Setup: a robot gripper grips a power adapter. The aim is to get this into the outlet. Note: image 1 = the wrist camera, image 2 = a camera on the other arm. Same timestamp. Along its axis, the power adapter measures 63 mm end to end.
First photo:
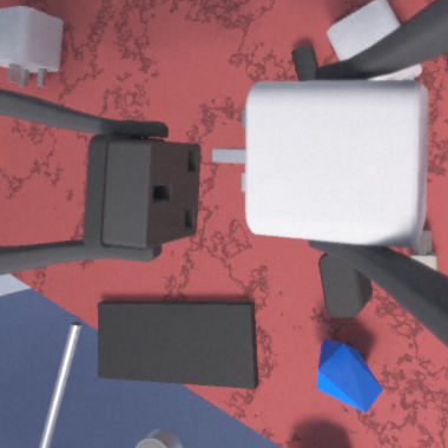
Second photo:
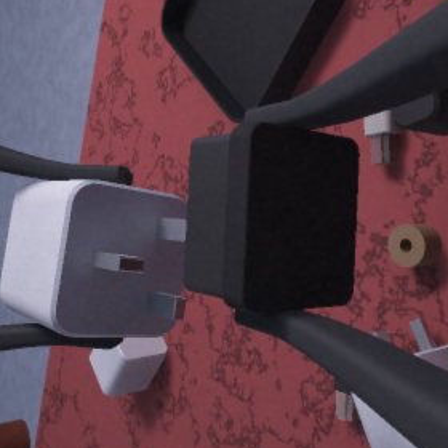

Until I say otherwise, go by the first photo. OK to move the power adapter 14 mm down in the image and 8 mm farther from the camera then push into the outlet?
Not yet. Turn the power adapter 6 degrees clockwise, as seen from its tail end. Then make that move, and slide it straight in.
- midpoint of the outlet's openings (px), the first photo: (176, 191)
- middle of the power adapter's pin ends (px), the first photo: (229, 152)
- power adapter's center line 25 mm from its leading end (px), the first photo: (300, 155)
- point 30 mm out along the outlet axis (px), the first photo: (251, 196)
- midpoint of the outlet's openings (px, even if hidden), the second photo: (237, 216)
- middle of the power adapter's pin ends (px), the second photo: (156, 267)
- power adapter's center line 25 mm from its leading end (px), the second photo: (114, 259)
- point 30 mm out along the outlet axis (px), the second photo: (172, 213)
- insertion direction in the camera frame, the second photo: [0.64, 0.01, -0.77]
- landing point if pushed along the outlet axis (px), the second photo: (209, 277)
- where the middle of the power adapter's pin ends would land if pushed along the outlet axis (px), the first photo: (165, 149)
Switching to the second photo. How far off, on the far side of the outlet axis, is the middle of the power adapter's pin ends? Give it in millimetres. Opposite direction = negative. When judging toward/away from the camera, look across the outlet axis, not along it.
-6
